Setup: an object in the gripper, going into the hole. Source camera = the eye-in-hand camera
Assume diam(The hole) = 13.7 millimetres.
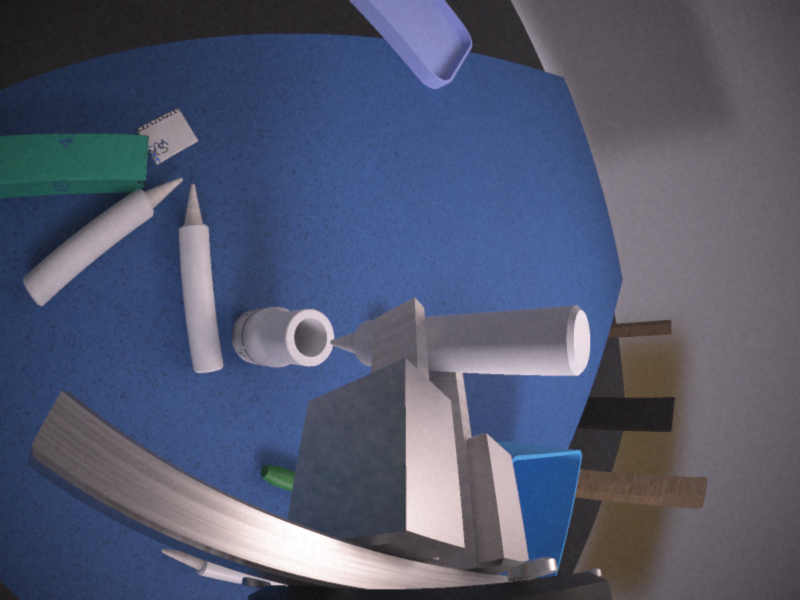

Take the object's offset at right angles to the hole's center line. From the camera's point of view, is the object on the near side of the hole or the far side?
The far side.

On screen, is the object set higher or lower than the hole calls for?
lower
